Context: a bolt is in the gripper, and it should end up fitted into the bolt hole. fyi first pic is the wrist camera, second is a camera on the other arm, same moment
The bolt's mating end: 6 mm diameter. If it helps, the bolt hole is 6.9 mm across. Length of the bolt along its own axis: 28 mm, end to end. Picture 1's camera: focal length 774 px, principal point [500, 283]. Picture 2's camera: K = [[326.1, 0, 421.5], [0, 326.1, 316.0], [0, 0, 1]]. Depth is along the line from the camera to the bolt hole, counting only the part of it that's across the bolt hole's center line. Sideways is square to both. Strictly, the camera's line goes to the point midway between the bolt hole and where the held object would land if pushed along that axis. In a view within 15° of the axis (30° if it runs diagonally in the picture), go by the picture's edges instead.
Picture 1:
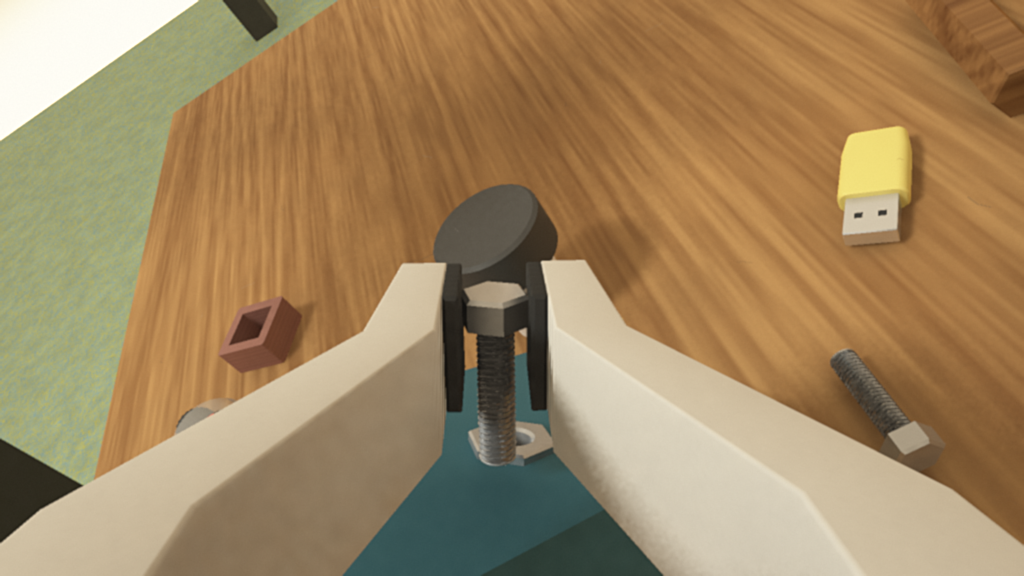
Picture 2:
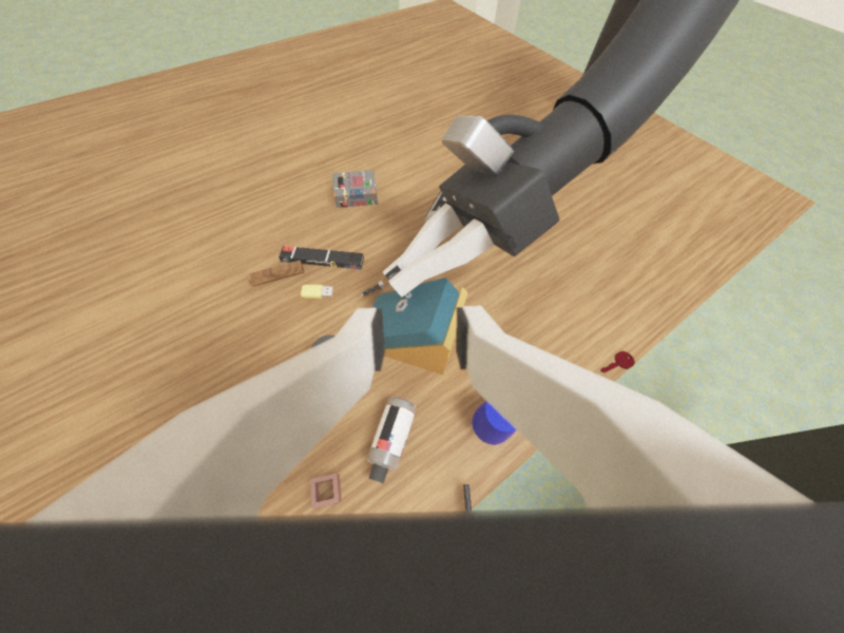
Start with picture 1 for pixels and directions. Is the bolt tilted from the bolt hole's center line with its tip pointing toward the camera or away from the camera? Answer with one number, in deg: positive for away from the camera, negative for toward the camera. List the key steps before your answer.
Tip at [497, 456]
20 mm back along its center line: [495, 340]
If it were straight, that would be at [500, 335]
The difference has a component of 4.4 px toward the camera
At about 1.98 px/mm, that's 4.4 / 1.98 = 2.2 mm
Its tail end leans asin(2.2 / 20) = 6° that way, so its tip points away from the camera
=> 6

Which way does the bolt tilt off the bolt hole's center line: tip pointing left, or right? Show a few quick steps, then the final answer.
Tip at [497, 456]
20 mm back along its center line: [495, 340]
If it were straight, that would be at [500, 335]
The difference has a component of 4.5 px left
At about 6.64 px/mm, that's 4.5 / 6.64 = 0.7 mm
Its tail end leans asin(0.7 / 20) = 2° that way, so its tip points right
=> right

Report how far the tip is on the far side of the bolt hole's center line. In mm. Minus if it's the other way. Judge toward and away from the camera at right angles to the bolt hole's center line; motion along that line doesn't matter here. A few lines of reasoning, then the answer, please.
Picture 1: tip at [497, 456], bolt hole at [511, 436]
Picture 2: tip at [409, 296], bolt hole at [401, 305]
Let g be the gap along the axis, d the offset away from picture 1's camera, and s the offset to the right in picture 1
s ≈ -2.3 mm
In picture 1 it looks -3.2 mm out along the axis: 0.91 g + 0.41 d = -3.2
In picture 2 it looks -11.8 mm across the axis (down is positive): 0.98 d - 0.19 s = -11.8
Solving: g = 2.1 mm, d = -12.5 mm
=> -12.5

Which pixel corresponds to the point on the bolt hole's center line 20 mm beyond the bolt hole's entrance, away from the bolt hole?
[514, 326]

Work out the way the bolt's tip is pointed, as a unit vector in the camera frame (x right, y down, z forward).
[0.02, 0.94, 0.34]

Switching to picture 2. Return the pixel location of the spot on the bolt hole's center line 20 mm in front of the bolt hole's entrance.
[387, 292]

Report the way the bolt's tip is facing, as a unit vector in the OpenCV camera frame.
[0.53, 0.61, 0.60]

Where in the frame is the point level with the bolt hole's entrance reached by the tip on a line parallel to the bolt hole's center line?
[410, 297]

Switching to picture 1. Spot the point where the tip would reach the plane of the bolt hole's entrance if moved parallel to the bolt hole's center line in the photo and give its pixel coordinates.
[497, 469]
